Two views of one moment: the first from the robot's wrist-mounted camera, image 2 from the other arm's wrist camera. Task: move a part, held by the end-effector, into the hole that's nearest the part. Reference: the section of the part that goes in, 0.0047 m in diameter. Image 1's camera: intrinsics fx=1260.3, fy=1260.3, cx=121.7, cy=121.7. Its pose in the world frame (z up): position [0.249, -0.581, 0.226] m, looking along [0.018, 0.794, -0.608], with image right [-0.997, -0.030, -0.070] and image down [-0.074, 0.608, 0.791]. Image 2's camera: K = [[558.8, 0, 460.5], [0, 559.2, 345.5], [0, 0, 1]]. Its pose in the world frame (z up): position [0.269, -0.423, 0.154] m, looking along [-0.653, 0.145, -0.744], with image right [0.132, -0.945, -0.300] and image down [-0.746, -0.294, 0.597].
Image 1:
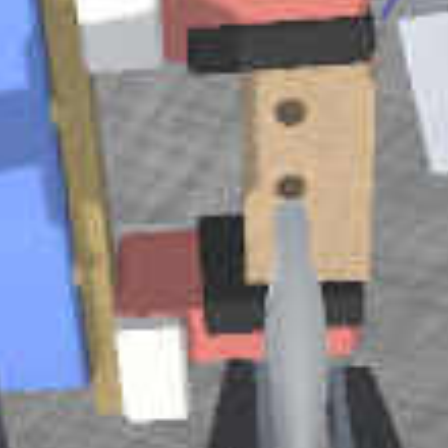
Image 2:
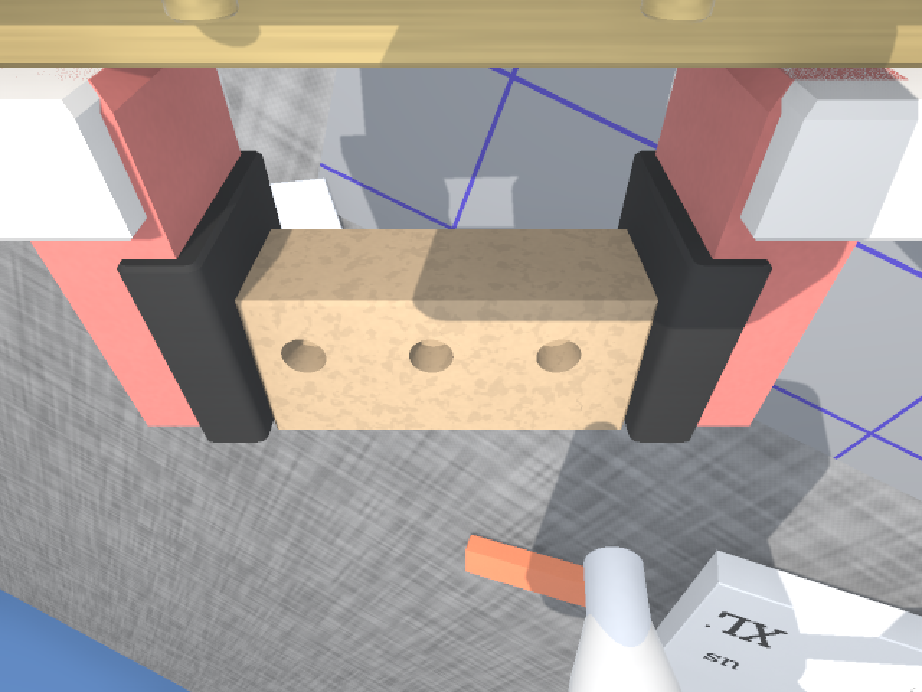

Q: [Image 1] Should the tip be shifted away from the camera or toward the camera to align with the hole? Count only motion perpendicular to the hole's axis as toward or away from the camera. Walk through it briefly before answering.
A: Image 1: tip at (290, 212), hole at (290, 112)
Image 2: tip at (612, 561), hole at (558, 356)
Let g be the gap along the axis, d the offset away from image 1's camera, and s the offset to the right in image 1
s ≈ -1.3 mm
In image 1 it looks 14.1 mm out along the axis: 0.57 g + 0.82 d = 14.1
In image 2 it looks 17.2 mm out along the axis: 0.68 g - 0.14 d + 0.72 s = 17.2
Solving: g = 26.4 mm, d = -1.2 mm
Final answer: away
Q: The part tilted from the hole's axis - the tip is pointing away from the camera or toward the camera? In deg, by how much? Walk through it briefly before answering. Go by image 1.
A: Tip at (290, 212)
30 mm back along its center line: (298, 387)
If it were straight, that would be at (303, 368)
The difference has a component of 19.9 px away from the camera
At about 5.78 px/mm, that's 19.9 / 5.78 = 3.4 mm
Its tail end leans asin(3.4 / 30) = 7° that way, so its tip points toward the camera
Final answer: toward, 7°
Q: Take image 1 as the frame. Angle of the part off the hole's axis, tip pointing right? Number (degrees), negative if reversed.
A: 2
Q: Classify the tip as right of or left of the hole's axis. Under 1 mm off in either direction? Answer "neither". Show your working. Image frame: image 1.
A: Tip at (290, 212), hole at (290, 112)
Gap along the axis ≈ 26.3 mm
Pushed straight in, it lands at (282, 108)
Its miss has a component of 8.2 px left
Scale that way ≈ 6.38 px/mm
Offset = 8.2 / 6.38 = 1.3 mm
Final answer: left
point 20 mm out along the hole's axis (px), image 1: (297, 189)
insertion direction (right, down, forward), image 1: [0.06, -0.57, 0.82]
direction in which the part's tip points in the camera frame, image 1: [0.07, -0.66, 0.75]
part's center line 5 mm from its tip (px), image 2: (618, 624)
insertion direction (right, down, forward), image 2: [0.00, -0.66, 0.75]
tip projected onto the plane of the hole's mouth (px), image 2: (566, 348)
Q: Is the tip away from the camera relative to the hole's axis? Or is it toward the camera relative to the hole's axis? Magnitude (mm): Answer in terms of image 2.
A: toward, 1.1 mm
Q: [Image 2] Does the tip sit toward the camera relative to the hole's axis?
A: yes
